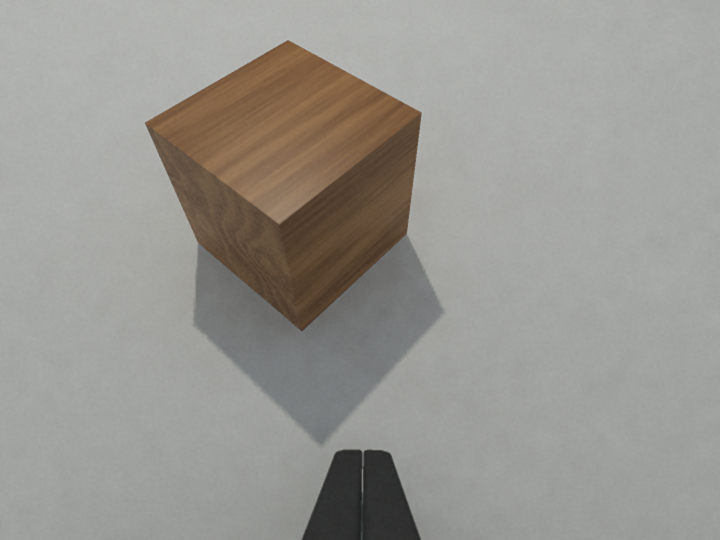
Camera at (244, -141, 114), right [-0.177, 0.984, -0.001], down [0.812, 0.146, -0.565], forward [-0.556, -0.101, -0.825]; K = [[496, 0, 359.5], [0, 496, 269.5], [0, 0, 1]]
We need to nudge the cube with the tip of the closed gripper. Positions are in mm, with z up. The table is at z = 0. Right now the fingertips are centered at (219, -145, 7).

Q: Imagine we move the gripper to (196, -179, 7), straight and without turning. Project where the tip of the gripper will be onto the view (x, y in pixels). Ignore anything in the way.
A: (241, 336)

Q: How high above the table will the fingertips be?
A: 7 mm

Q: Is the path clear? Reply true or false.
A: true
